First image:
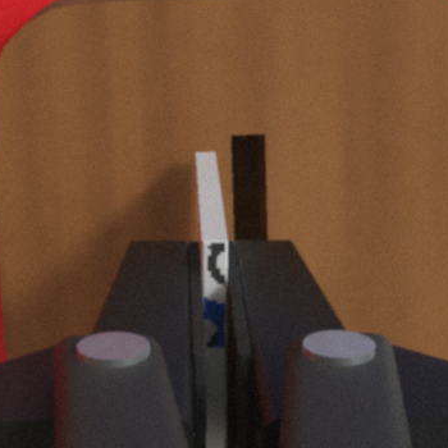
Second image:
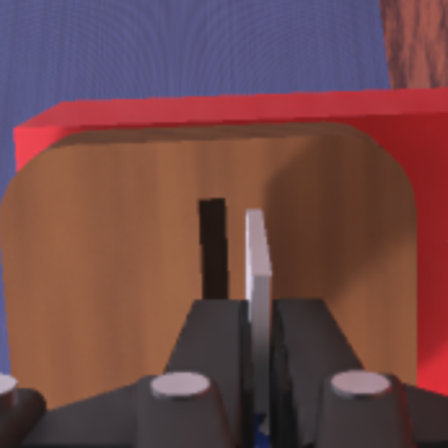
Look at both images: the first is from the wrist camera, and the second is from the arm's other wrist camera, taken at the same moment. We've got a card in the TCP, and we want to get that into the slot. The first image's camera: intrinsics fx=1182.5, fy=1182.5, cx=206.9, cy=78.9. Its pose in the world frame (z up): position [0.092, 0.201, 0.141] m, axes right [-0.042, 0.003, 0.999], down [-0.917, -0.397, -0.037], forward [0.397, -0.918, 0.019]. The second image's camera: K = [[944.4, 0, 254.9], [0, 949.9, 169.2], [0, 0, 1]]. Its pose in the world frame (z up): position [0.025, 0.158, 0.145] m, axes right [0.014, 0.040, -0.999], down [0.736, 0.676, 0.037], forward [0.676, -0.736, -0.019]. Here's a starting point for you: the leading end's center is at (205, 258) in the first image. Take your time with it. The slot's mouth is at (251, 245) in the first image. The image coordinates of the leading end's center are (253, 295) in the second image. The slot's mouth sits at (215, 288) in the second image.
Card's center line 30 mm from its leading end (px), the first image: (213, 369)
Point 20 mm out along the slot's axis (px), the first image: (264, 309)
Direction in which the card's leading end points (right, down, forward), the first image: [-0.03, -0.17, 0.99]
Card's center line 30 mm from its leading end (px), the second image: (260, 380)
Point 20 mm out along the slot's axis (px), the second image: (212, 337)
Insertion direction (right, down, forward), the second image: [-0.03, -0.17, 0.99]
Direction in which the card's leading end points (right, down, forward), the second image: [-0.03, -0.17, 0.99]
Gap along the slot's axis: 3.8 mm
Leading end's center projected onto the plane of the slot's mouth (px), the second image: (253, 287)
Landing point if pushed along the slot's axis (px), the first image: (204, 247)
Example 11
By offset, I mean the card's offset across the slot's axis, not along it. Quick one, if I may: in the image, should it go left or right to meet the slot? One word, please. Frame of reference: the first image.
right
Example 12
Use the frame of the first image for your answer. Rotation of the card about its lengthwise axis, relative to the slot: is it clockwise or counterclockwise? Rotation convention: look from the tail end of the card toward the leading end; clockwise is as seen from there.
Clockwise
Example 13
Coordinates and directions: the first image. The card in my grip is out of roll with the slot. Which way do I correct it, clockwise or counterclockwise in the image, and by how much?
Counterclockwise, by 2°.
